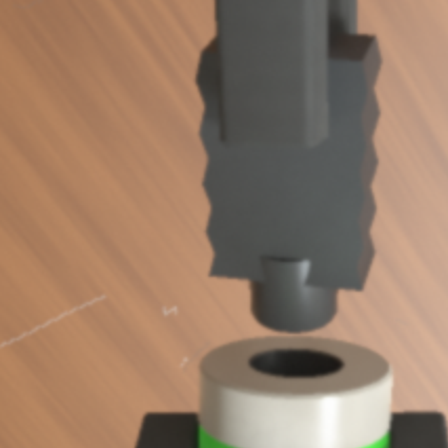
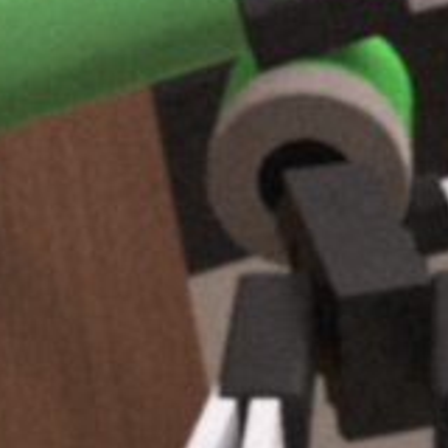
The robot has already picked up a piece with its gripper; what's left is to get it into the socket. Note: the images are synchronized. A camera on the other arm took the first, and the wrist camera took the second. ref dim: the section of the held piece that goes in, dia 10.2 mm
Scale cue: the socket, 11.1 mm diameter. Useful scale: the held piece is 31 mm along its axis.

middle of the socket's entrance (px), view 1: (296, 362)
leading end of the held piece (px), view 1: (294, 311)
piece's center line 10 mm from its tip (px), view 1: (293, 233)
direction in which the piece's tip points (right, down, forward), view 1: [0.01, 0.81, 0.59]
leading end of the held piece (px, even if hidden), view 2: (319, 213)
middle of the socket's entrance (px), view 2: (307, 184)
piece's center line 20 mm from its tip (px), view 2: (361, 304)
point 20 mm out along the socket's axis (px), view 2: (293, 276)
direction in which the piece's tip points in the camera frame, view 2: [-0.26, -0.47, 0.84]
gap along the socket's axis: 7 mm
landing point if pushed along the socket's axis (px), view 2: (323, 184)
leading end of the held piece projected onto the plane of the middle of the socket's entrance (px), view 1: (292, 367)
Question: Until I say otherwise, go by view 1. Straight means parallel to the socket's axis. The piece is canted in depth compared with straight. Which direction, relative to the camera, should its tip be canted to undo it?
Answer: Toward the camera
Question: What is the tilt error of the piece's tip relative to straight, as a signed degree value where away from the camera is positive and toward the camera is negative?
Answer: +15°
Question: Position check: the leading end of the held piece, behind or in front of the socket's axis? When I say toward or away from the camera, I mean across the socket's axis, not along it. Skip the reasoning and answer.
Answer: in front
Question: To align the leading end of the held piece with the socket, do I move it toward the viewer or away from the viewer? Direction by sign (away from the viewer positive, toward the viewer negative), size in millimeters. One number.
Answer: 2
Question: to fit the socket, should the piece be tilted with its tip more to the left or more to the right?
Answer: left
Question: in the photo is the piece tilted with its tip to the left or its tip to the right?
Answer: right
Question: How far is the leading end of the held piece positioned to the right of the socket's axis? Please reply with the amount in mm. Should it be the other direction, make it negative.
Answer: 0
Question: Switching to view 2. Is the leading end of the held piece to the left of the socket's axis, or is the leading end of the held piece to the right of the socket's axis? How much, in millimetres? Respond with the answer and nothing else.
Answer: 2 mm right
